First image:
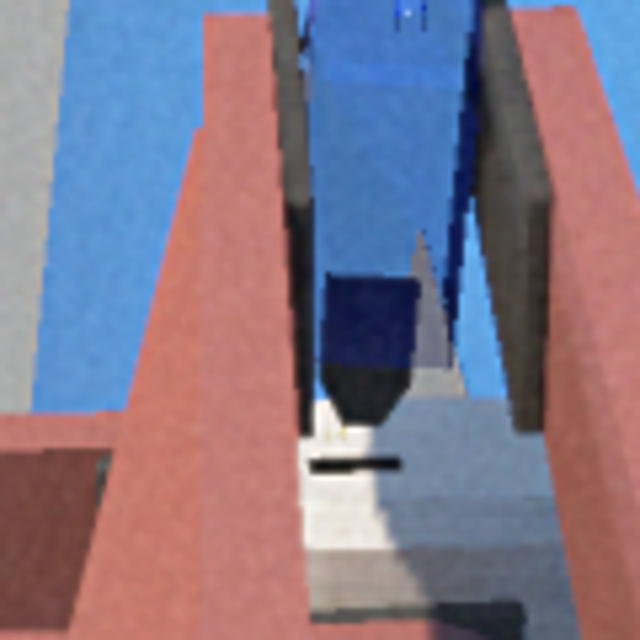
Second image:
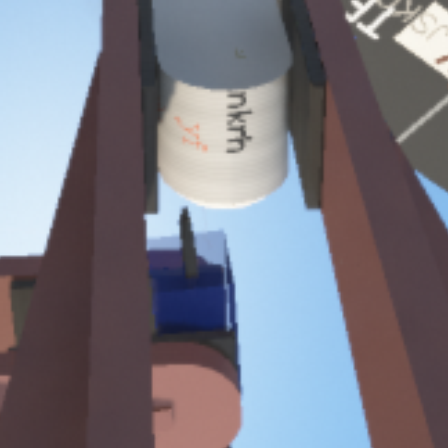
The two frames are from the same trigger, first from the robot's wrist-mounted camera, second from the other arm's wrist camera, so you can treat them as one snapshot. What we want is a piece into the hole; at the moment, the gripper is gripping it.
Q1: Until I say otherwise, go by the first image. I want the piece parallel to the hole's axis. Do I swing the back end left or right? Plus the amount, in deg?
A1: Left, 4°
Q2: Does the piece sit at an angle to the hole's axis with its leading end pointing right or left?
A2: Left
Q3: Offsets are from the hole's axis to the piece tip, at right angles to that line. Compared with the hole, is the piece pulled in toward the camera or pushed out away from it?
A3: Pulled in
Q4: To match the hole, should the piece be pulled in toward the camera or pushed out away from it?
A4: Pushed out
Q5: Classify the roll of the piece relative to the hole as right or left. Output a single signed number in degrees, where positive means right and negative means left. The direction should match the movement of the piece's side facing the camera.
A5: -2
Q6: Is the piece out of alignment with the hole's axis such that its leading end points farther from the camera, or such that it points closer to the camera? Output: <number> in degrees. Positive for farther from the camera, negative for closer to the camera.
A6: -4
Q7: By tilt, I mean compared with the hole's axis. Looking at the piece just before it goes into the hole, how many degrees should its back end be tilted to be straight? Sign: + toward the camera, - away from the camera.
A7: +4°
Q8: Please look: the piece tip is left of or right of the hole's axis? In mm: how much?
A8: Right, 0.3 mm
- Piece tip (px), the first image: x=360, y=424
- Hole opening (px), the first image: x=355, y=464
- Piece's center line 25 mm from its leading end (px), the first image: x=392, y=54
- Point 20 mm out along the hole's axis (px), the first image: x=357, y=193
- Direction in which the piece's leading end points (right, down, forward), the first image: [-0.06, 0.93, 0.37]
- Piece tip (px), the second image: x=185, y=213
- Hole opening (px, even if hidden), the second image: x=208, y=175
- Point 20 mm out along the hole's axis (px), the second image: x=207, y=319
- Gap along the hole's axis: 5.0 mm
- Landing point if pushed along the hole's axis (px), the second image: x=185, y=176
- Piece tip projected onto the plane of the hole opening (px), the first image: x=359, y=490
